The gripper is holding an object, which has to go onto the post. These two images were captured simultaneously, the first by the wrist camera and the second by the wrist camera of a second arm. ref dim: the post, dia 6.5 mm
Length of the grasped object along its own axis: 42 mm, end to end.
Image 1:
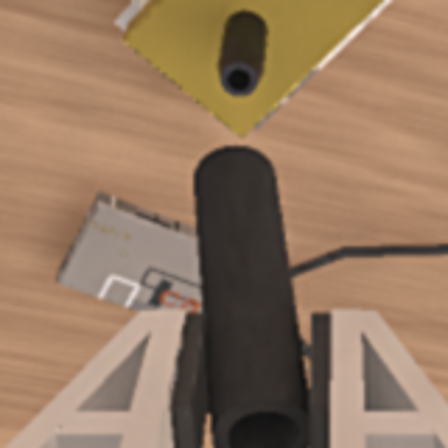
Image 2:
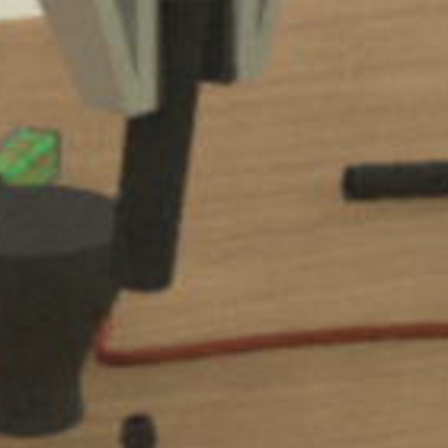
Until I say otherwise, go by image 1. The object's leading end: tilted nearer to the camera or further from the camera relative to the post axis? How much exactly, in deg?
Nearer, 5 deg
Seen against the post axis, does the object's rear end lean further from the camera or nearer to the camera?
Further
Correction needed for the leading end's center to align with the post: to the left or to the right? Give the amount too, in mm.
Left, 1 mm
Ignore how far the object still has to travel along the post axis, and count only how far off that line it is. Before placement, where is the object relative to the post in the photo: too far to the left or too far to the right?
It's too far to the right.
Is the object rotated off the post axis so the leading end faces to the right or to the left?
Left
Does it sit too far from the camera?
Yes.
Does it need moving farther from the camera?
No.
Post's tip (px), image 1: (239, 80)
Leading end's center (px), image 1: (234, 178)
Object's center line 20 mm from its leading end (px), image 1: (246, 286)
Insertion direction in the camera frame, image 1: [0.00, -0.61, 0.80]
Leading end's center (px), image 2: (140, 281)
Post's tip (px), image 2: (137, 420)
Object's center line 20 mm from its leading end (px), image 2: (156, 152)
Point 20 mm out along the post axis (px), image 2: (131, 306)
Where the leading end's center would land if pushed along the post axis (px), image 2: (146, 420)
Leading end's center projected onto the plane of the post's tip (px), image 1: (245, 88)
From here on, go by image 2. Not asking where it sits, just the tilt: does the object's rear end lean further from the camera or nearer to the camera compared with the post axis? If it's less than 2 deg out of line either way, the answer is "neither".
neither
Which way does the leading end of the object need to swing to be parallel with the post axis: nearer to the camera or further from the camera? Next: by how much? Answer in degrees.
0 deg
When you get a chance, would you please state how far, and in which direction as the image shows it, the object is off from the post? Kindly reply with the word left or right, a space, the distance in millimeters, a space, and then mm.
right 1 mm
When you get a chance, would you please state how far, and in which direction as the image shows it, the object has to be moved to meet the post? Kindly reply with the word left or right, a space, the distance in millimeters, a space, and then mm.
left 1 mm
